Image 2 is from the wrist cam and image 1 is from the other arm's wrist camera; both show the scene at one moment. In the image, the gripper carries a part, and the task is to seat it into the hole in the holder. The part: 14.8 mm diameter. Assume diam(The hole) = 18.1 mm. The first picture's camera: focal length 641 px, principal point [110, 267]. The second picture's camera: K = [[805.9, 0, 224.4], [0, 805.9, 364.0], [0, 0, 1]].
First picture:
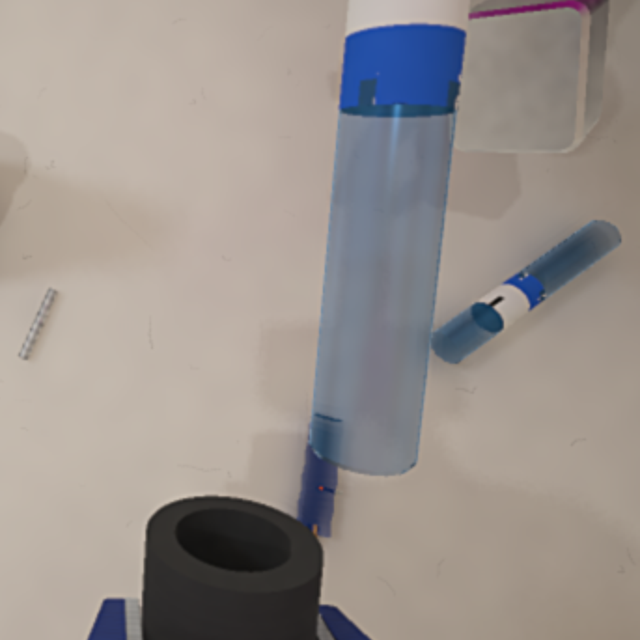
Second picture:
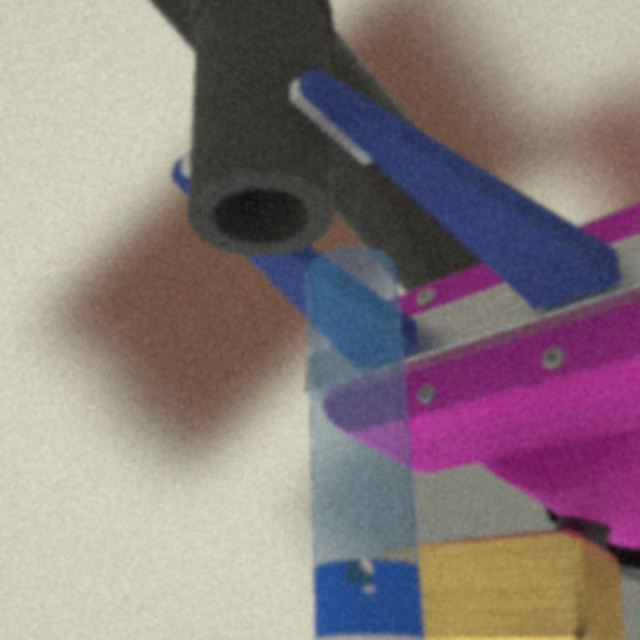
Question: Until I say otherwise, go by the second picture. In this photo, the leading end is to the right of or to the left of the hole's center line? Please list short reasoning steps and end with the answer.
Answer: Leading end at [350, 267], hole at [260, 217]
Gap along the axis ≈ 16.0 mm
Pushed straight in, it lands at [346, 188]
Its miss has a component of 86.6 px to the right
Scale that way ≈ 5.58 px/mm
Offset = 86.6 / 5.58 = 15.5 mm
Answer: Right

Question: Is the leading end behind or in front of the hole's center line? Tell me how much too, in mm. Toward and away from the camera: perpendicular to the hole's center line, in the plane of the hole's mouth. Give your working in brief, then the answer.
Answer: The second picture: leading end at [350, 267], hole at [260, 217]
The first picture: leading end at [361, 455], hole at [232, 537]
Let g be the gap along the axis, d the offset away from the second picture's camera, and s the offset to the right in the second picture
s ≈ 15.5 mm
In the second picture it looks 8.3 mm out along the axis: 0.83 g + 0.56 d - 0.03 s = 8.3
In the first picture it looks 13.9 mm out along the axis: 0.87 g - 0.43 d - 0.23 s = 13.9
Solving: g = 16.1 mm, d = -8.1 mm
Answer: In front, 8.1 mm
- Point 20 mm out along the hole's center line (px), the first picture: [242, 414]
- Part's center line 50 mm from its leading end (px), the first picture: [396, 106]
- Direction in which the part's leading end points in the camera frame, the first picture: [-0.05, 0.99, 0.13]
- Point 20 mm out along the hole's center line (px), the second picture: [260, 313]
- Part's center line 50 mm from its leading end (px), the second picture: [365, 573]
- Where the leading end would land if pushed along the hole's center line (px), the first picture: [350, 557]
